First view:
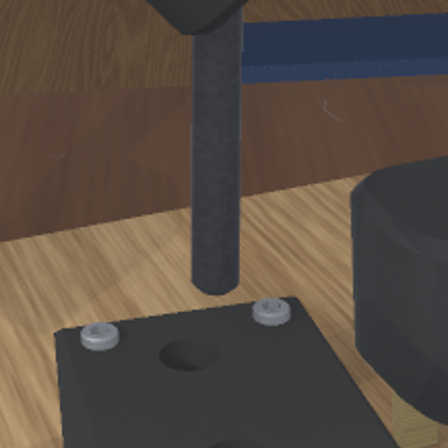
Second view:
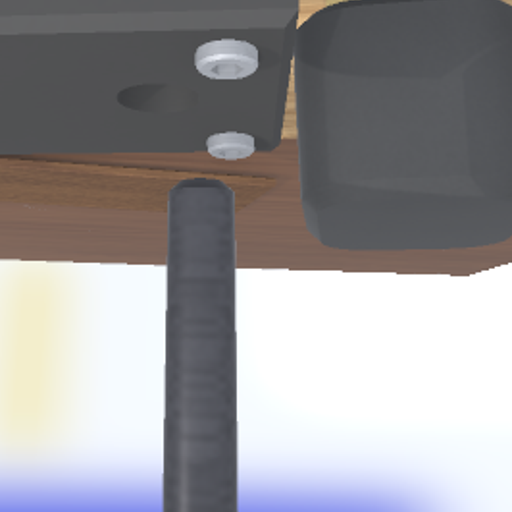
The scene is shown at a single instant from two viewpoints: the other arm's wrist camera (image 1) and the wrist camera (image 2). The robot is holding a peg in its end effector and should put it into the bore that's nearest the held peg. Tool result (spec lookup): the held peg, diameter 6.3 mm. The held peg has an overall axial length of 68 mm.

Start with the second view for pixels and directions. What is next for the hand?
Swing the peg's rear end 3° to the near side, pivoting on its tip. Move the peg 4.1 mm left and 4.5 mm to the near side. Then push it straight in.
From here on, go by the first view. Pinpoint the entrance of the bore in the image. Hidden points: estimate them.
(189,354)
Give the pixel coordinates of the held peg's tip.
(215,288)
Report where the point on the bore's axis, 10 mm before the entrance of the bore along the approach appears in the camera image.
(184,282)
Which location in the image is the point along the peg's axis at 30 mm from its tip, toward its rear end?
(216,68)
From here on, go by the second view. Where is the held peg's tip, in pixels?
(201,182)
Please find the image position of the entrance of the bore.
(158,98)
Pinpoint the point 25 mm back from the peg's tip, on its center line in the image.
(200,480)
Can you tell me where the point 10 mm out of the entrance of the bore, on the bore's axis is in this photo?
(156,206)
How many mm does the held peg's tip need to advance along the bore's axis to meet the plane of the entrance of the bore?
6.7 mm
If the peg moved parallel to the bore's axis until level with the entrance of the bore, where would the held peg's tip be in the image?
(201,115)
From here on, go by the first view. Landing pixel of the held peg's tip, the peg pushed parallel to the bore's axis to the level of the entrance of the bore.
(217,334)
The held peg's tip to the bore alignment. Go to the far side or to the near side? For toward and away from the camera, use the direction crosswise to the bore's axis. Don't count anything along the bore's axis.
Near side
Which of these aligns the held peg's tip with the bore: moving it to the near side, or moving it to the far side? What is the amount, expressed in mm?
Near side, 4.7 mm
